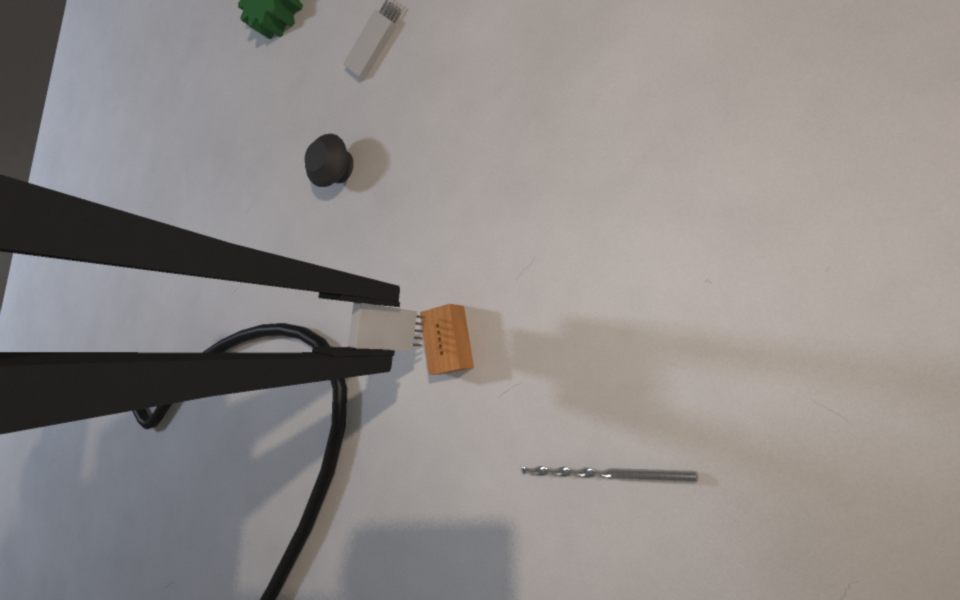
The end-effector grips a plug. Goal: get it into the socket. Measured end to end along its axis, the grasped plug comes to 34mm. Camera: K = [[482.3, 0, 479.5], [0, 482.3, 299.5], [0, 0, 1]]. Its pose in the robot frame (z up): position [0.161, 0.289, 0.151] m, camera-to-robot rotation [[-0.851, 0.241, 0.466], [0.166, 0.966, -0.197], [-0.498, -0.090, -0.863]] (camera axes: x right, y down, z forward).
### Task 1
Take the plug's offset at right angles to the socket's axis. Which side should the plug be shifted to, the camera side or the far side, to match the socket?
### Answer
The camera side, 5.3 mm.

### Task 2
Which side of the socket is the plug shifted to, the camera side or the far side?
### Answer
The far side, 5.3 mm.

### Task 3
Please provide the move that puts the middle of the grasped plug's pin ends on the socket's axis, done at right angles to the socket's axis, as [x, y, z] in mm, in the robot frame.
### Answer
[-4.5, 3.9, 0.0]

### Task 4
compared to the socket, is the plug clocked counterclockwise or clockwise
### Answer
clockwise

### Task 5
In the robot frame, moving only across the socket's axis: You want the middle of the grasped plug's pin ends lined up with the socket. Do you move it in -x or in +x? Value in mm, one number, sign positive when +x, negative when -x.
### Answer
-4.5

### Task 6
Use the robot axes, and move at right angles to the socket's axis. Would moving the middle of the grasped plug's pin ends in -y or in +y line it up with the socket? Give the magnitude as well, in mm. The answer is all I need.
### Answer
3.9 mm +y

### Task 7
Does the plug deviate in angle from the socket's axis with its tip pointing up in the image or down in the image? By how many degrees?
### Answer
1° down

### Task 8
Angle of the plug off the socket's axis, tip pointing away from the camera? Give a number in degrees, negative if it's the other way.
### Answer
-1

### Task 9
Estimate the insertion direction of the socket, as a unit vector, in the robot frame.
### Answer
[0.00, 0.00, -1.00]

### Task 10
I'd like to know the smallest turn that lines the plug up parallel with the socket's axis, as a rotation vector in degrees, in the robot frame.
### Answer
[-1, 0, 0]

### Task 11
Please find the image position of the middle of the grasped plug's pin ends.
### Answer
(422, 331)

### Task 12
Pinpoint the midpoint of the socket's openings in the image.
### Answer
(439, 339)

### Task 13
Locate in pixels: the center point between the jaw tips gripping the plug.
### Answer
(386, 327)

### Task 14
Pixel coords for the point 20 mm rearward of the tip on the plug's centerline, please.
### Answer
(385, 327)

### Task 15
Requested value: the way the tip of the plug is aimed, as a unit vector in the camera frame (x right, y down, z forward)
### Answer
[0.50, 0.11, 0.86]

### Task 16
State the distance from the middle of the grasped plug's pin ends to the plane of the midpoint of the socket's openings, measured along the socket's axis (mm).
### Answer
3.2

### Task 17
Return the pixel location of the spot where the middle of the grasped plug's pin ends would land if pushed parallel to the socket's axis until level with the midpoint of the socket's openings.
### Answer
(427, 331)

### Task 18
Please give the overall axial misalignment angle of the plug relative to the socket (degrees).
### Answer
1
